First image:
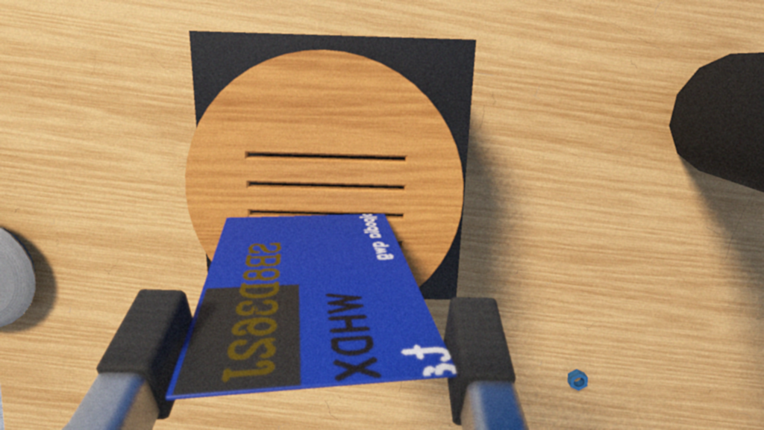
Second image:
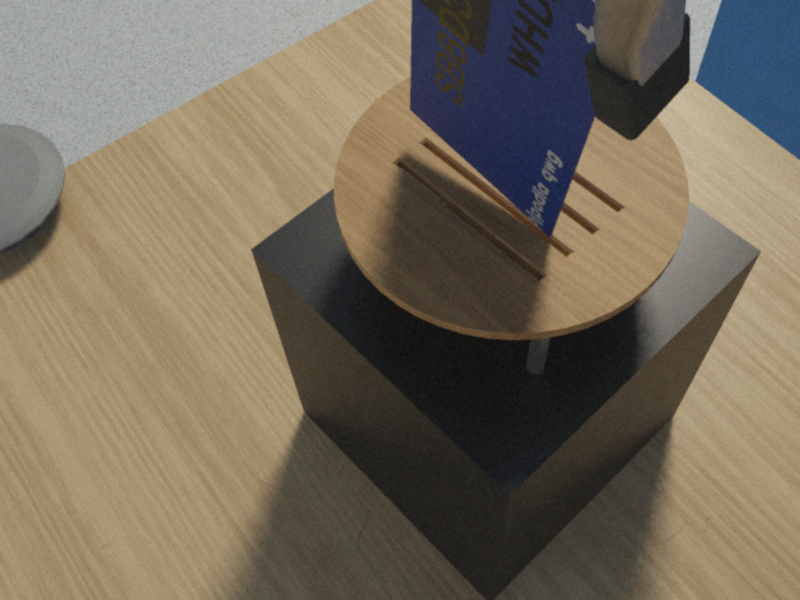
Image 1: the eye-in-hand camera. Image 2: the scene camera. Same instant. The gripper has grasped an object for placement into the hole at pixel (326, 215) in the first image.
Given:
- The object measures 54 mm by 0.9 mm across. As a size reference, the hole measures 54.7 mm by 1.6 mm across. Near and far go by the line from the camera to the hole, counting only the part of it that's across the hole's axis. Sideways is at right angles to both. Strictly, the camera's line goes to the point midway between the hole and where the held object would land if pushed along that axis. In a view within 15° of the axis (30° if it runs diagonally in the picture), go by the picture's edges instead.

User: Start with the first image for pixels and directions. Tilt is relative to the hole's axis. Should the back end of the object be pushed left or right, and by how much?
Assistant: Left, 10.3°

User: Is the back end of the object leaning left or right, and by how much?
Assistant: Right, 10.3°

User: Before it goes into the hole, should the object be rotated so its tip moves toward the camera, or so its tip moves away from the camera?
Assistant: It should be rotated so its tip moves away from the camera.

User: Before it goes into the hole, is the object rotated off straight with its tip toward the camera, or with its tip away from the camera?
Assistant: It's rotated with its tip toward the camera.

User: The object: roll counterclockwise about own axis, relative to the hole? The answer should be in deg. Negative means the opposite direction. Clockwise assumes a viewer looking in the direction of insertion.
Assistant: -0.2

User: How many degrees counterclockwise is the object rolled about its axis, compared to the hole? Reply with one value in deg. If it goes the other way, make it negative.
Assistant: -0.2
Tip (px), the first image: (307, 216)
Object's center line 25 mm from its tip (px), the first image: (309, 247)
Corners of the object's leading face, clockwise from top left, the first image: (230, 217), (380, 213), (380, 216), (231, 219)
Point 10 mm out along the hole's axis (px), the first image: (323, 223)
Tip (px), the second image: (478, 171)
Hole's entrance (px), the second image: (493, 195)
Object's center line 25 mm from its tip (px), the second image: (487, 121)
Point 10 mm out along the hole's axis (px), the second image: (494, 171)
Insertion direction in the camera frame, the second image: [0.04, 0.52, 0.85]
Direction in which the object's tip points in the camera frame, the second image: [0.00, 0.36, 0.93]
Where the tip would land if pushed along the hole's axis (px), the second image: (478, 181)
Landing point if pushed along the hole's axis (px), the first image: (309, 213)
